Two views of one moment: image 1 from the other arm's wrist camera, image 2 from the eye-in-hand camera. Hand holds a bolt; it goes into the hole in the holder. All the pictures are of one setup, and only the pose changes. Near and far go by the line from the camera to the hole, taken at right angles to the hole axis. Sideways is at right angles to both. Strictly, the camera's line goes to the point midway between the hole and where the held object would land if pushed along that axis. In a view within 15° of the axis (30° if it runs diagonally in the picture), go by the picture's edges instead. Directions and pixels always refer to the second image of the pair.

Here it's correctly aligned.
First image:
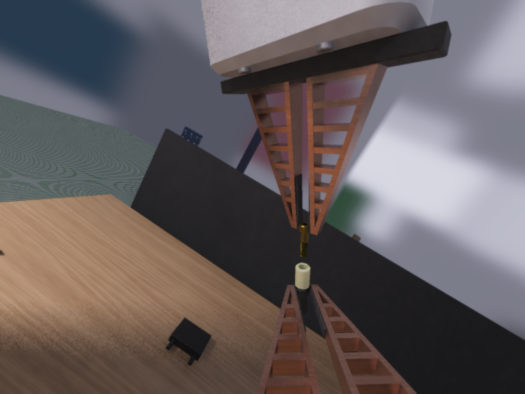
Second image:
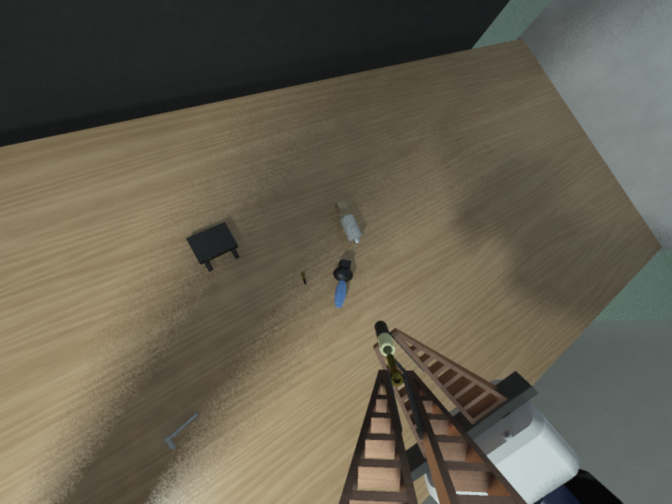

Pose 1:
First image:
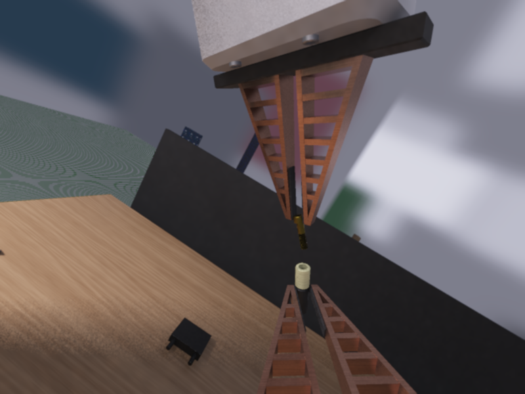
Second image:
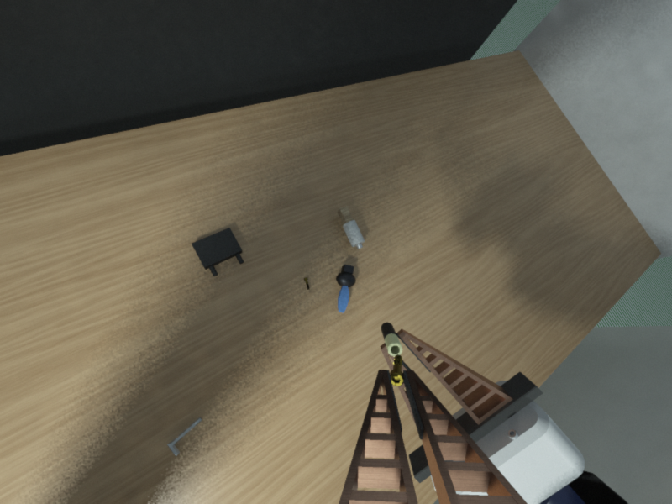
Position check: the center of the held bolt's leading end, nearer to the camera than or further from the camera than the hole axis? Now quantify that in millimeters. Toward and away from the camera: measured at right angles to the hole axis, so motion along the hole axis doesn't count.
nearer, 1.3 mm
